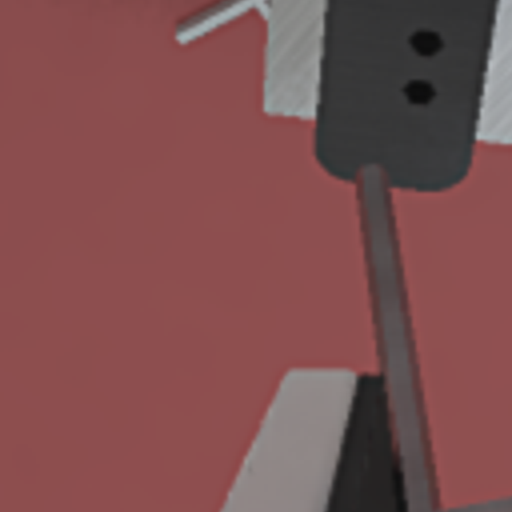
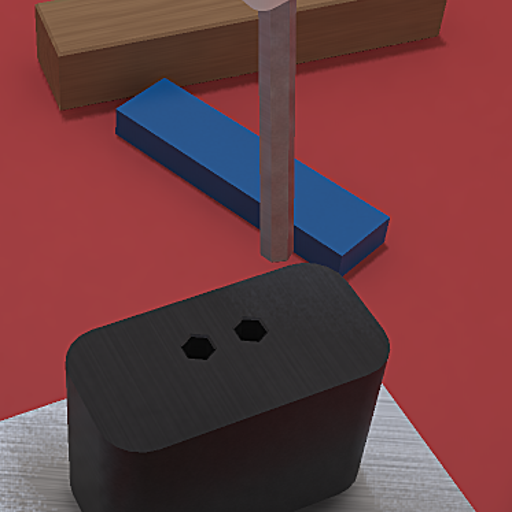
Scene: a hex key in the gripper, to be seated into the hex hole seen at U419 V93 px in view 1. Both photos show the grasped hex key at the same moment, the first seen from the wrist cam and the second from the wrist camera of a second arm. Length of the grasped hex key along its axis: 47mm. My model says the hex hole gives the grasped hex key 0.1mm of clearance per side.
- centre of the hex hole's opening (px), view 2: (250, 329)
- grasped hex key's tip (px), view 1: (371, 174)
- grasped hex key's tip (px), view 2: (276, 254)

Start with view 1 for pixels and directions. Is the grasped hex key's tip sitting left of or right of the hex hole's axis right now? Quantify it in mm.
3.8 mm left

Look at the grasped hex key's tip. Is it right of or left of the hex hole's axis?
left
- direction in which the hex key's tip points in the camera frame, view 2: [0.08, 0.78, 0.62]
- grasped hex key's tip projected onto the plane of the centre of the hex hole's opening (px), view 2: (262, 352)
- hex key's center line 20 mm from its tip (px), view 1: (390, 308)
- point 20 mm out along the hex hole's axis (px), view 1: (404, 202)
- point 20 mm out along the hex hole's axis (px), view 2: (266, 208)
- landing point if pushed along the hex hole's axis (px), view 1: (386, 86)

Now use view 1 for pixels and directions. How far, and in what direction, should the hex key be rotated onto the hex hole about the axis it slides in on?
11 degrees clockwise

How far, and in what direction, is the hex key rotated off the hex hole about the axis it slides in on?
11 degrees counterclockwise
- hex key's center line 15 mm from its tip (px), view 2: (277, 134)

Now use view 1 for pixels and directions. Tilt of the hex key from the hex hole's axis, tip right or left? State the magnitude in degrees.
11° left
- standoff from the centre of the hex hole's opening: 16.7 mm

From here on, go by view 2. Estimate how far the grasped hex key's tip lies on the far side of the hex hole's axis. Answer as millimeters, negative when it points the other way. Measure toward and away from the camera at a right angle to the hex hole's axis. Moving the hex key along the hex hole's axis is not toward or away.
-3.4

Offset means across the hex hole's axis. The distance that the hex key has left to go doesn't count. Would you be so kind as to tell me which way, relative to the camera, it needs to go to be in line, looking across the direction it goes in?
Away from the camera
